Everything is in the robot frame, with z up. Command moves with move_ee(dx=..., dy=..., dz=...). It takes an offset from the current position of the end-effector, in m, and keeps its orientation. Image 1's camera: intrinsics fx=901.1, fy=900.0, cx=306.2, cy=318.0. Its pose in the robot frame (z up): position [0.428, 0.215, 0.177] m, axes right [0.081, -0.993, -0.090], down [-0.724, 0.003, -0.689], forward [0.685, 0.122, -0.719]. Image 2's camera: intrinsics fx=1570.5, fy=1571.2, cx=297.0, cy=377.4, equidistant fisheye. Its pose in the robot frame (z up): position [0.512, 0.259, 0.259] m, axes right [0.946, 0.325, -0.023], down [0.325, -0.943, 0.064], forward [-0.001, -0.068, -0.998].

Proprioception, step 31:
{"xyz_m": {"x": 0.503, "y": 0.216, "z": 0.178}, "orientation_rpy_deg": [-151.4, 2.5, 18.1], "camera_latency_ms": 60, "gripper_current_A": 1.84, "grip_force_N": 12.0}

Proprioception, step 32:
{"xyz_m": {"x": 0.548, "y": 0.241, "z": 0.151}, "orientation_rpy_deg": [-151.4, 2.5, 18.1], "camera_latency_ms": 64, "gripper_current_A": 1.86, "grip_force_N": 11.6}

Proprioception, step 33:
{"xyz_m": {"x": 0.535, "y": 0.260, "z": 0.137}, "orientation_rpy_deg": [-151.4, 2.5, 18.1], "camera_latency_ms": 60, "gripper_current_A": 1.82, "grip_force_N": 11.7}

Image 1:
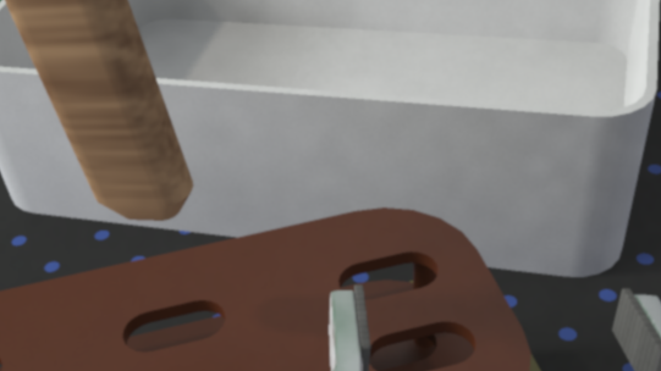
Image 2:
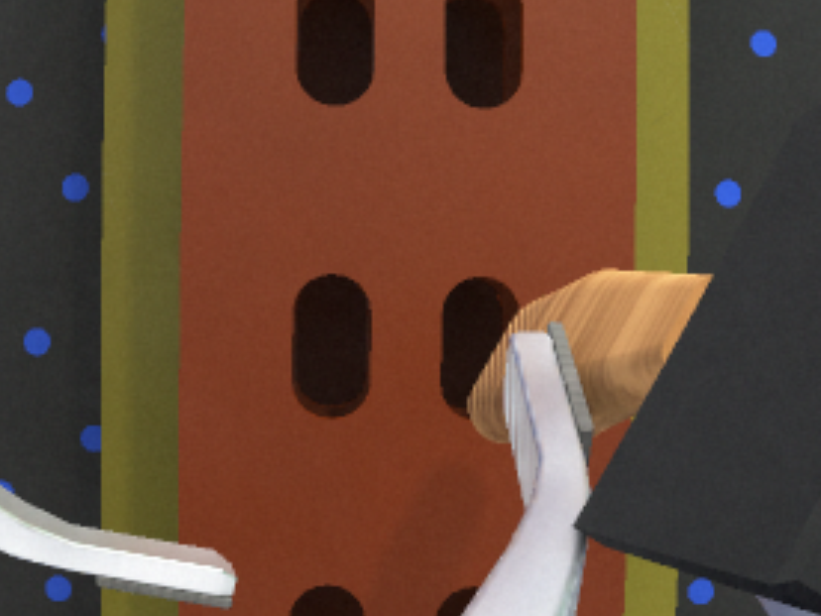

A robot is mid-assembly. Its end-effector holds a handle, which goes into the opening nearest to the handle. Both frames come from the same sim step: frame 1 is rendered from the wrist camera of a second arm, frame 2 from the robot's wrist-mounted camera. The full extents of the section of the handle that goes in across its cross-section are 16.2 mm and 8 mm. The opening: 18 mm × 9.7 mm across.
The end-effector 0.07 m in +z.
move_ee(dx=0.000, dy=0.000, dz=0.070)

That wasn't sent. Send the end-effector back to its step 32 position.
move_ee(dx=0.013, dy=-0.019, dz=0.014)

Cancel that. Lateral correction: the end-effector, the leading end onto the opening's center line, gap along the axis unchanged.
move_ee(dx=-0.002, dy=0.001, dz=0.000)
